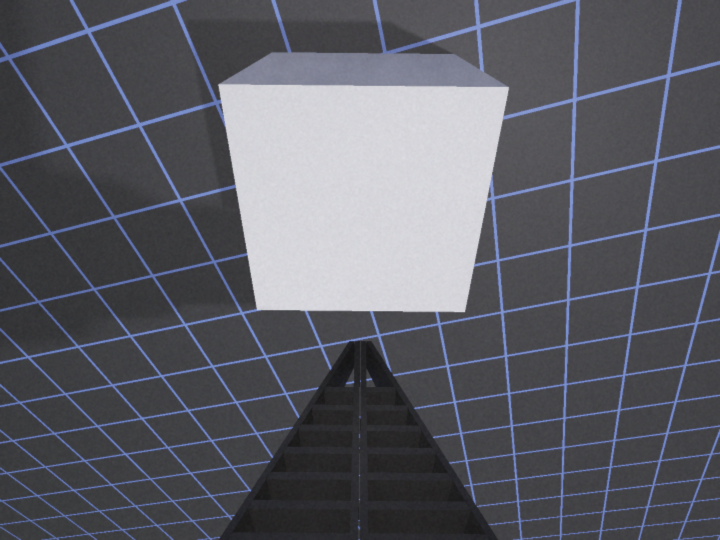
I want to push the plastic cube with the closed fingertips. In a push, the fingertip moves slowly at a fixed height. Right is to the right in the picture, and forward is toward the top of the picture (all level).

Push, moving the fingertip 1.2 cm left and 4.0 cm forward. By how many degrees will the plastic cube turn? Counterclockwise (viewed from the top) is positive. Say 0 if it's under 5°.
-14

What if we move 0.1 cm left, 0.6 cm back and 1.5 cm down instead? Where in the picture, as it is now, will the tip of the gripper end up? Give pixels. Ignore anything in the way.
[357, 334]

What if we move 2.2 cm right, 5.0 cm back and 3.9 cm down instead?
[410, 370]

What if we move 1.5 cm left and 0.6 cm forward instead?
[309, 340]
